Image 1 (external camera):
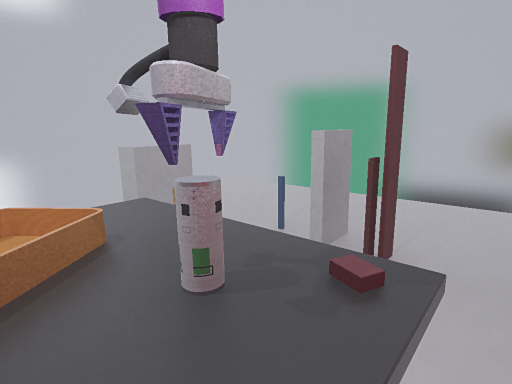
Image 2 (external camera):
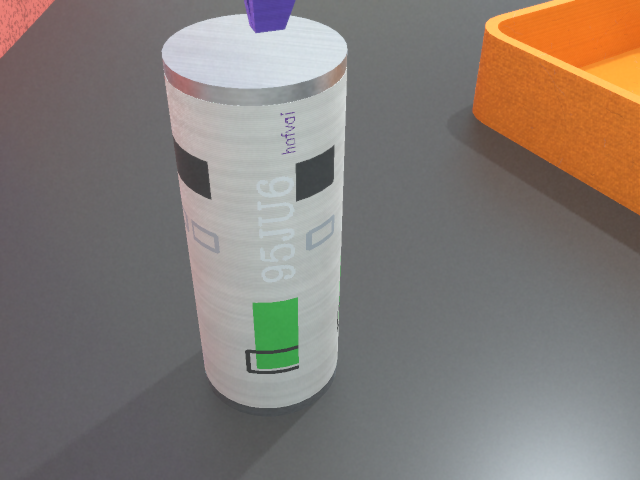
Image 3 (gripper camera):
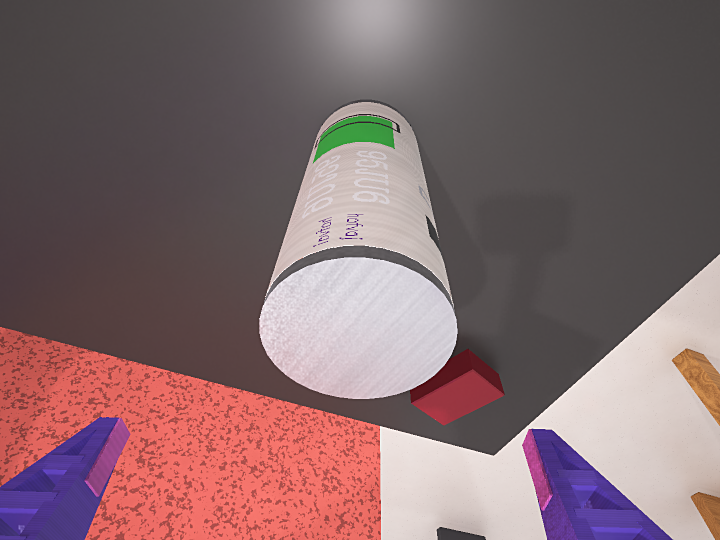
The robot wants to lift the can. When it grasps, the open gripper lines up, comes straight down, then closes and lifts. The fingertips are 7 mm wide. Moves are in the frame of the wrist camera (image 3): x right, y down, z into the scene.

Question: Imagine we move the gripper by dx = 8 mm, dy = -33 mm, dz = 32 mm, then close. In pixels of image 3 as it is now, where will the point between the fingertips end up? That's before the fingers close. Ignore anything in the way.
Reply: (357, 286)

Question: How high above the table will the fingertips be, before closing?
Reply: 112 mm

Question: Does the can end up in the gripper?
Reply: Yes.

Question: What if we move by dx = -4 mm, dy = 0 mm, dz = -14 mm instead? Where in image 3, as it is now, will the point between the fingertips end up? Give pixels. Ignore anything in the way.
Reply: (299, 457)
